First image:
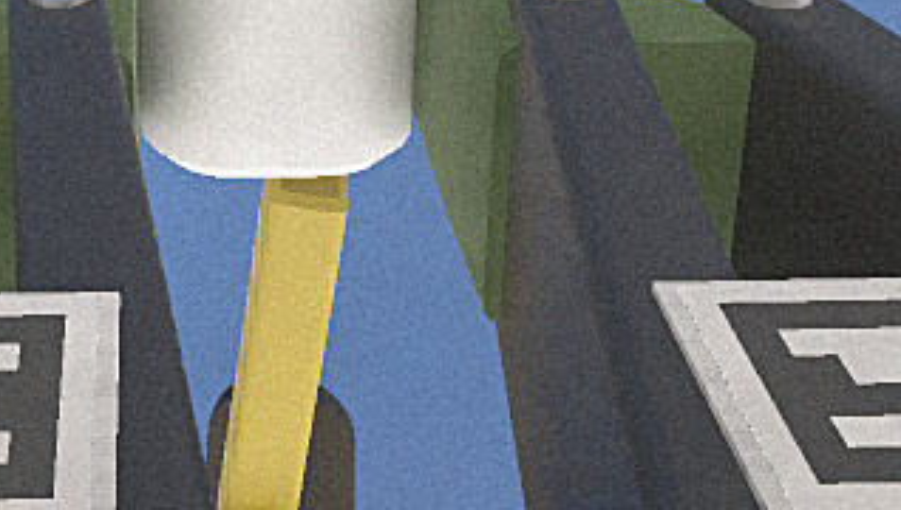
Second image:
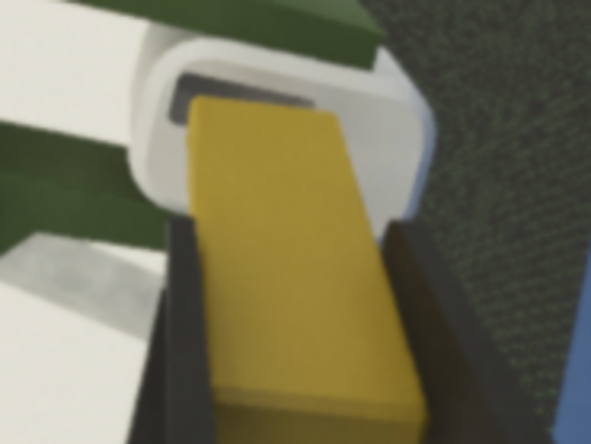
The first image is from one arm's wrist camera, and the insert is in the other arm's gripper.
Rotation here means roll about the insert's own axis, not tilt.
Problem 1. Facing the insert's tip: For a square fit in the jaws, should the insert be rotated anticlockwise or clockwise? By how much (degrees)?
Clockwise, 6°
